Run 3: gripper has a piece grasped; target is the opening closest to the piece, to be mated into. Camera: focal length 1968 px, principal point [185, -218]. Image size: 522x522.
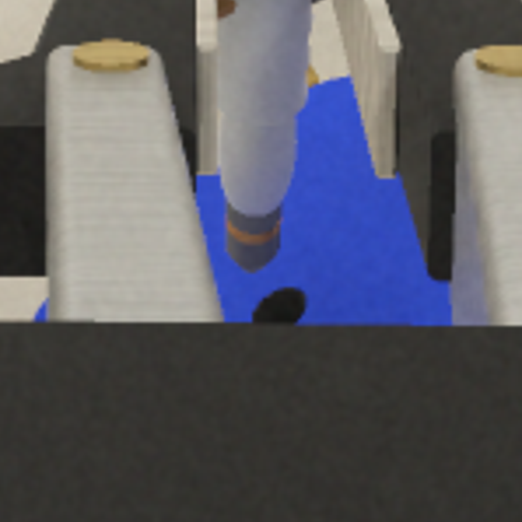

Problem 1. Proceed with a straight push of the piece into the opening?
Not yet. Tilt the piece's rear end 20° left and 20° to the far side, pivoting on its bottom. Shift the piece 2.5 mm to the near side. Then push it straight in.
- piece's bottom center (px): [251, 262]
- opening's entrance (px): [279, 310]
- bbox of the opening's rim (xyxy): [253, 288, 305, 332]
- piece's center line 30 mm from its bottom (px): [261, 53]
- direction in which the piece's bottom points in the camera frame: [-0.01, 0.78, 0.63]
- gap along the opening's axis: 4.8 mm
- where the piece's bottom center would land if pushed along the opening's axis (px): [271, 296]
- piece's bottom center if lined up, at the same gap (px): [259, 276]
